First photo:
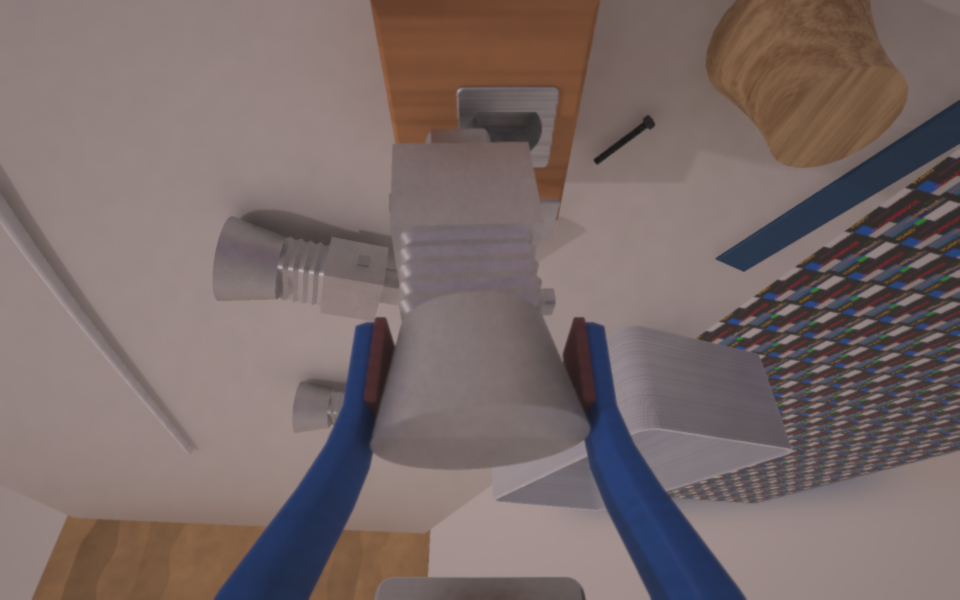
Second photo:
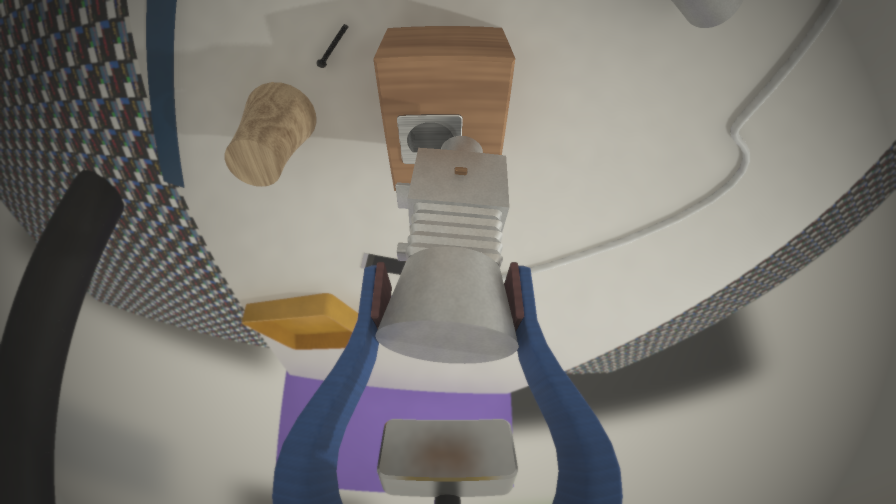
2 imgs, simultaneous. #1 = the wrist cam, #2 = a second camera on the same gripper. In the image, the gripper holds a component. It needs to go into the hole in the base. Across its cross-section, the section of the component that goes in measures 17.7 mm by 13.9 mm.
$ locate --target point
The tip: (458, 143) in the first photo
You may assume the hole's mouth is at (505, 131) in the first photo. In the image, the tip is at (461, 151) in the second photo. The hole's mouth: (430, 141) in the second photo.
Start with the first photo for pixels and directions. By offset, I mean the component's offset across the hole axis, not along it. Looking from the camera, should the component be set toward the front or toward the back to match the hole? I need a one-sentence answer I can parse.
It should be set toward the back.

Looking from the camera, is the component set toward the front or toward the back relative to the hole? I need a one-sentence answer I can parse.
It is set toward the front.

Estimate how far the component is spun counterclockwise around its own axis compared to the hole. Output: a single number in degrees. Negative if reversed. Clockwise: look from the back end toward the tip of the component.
-2.5

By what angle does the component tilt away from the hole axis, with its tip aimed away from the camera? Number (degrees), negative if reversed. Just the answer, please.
-0.5

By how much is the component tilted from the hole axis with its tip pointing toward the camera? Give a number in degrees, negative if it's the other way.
0.5

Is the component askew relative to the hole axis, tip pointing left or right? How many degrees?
Left, 4.4 degrees
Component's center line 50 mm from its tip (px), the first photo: (469, 296)
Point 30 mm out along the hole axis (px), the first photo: (509, 210)
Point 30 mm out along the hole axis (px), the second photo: (427, 191)
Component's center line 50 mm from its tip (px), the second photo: (454, 250)
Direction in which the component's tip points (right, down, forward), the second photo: [0.08, -0.83, 0.55]
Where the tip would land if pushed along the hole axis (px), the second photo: (461, 142)
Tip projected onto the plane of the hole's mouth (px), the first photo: (458, 129)

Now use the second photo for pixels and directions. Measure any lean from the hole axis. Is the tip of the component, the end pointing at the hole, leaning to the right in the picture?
Yes

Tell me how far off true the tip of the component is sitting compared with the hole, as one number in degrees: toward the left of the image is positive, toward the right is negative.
-4.4°
